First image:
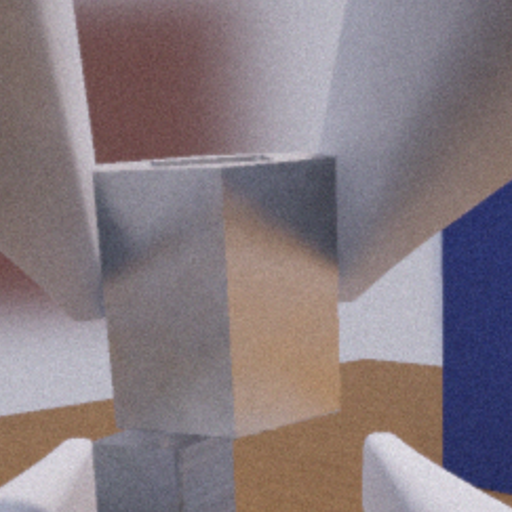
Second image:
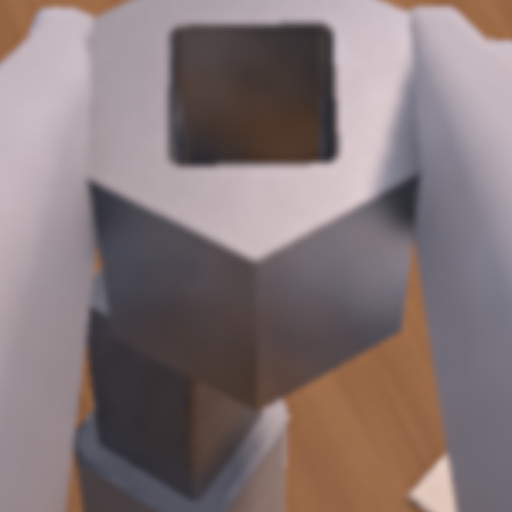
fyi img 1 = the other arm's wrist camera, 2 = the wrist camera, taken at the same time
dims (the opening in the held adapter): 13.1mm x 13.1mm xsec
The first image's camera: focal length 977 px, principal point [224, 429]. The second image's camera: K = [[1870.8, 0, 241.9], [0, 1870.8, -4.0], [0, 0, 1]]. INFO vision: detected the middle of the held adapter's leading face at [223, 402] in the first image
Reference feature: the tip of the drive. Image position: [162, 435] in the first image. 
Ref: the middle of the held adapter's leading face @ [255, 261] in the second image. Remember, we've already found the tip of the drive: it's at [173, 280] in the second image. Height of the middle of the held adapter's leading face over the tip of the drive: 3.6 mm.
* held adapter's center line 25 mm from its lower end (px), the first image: [211, 187]
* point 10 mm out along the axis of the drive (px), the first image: [157, 352]
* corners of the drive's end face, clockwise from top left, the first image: [87, 443], [148, 422], [234, 428], [179, 450]
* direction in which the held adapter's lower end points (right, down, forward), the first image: [0.05, 0.95, 0.31]
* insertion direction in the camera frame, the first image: [0.05, 0.98, 0.20]
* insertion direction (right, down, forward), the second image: [0.00, 0.67, 0.74]
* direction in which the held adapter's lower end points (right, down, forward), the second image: [0.01, 0.58, 0.81]
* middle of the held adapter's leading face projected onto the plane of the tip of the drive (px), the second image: [255, 283]
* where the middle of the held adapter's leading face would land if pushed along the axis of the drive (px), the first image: [224, 432]
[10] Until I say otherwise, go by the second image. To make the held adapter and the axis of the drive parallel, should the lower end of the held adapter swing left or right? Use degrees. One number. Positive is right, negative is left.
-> -1
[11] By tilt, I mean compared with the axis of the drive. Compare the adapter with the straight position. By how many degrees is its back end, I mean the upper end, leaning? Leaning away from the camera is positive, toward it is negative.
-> -7°
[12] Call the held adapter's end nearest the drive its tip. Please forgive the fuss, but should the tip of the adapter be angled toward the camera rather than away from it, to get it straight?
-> Yes
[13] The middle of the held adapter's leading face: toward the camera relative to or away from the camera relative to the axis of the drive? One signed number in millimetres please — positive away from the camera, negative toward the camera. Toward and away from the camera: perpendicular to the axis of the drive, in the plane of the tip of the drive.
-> -0.5
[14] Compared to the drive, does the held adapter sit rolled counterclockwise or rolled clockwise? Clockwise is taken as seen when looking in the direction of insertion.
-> counterclockwise
